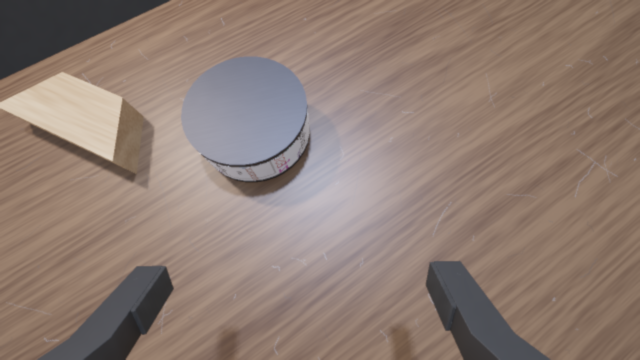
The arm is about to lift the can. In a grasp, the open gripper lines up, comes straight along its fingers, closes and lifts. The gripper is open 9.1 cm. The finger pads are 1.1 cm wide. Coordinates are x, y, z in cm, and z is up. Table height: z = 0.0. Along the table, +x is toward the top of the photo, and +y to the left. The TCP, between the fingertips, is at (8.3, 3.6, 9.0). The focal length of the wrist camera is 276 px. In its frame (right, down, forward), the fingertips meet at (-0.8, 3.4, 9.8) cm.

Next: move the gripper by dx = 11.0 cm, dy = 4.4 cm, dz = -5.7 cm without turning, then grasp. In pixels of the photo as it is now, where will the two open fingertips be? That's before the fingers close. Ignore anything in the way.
(179, 107) and (312, 103)

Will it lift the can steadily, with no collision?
Yes.

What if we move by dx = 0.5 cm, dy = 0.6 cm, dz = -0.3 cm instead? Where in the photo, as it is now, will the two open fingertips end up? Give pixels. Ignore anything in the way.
(160, 262) and (404, 258)

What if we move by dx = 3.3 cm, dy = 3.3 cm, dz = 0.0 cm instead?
(103, 189) and (331, 184)

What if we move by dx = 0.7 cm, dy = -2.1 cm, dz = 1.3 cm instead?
(217, 253) and (504, 248)
